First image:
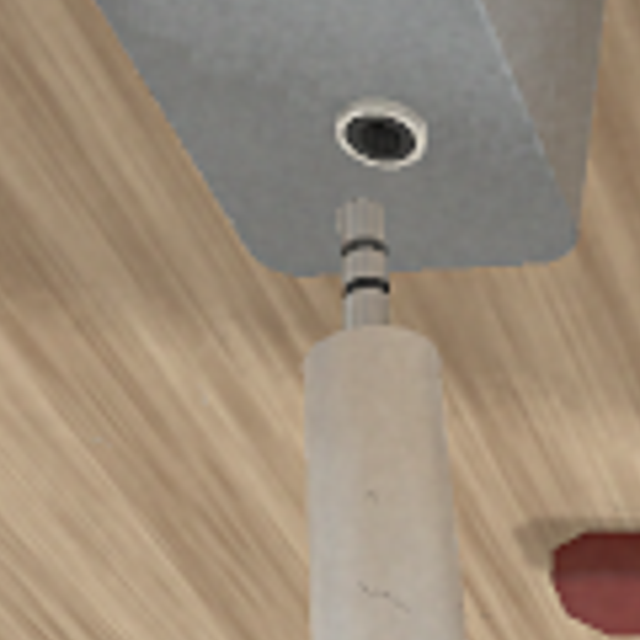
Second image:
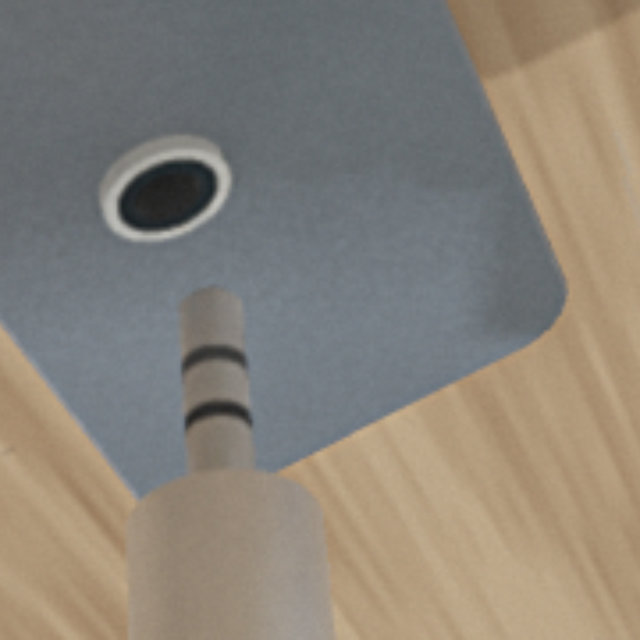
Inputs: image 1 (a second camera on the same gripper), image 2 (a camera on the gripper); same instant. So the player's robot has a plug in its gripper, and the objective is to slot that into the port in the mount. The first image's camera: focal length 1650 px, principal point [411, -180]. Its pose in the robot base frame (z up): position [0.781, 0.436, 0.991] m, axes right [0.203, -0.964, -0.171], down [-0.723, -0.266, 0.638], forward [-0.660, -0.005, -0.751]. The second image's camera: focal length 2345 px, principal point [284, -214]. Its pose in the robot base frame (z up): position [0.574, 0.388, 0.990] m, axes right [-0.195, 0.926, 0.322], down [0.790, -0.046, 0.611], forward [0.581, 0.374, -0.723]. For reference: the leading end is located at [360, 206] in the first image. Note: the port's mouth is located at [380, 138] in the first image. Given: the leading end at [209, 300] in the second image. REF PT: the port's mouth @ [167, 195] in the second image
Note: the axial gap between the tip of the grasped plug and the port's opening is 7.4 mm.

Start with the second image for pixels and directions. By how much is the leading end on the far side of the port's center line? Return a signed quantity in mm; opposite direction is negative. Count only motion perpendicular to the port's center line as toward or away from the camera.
1

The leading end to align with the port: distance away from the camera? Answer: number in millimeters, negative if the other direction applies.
-1
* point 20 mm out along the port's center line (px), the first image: [329, 350]
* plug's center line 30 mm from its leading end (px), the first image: [385, 583]
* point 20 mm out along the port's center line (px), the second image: [280, 485]
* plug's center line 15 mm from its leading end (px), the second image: [225, 543]
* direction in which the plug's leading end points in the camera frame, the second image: [-0.08, -0.64, 0.76]
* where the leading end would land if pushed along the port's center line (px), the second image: [171, 201]
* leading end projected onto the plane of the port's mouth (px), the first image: [378, 133]

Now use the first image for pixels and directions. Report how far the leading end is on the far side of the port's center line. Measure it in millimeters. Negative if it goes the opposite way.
-1
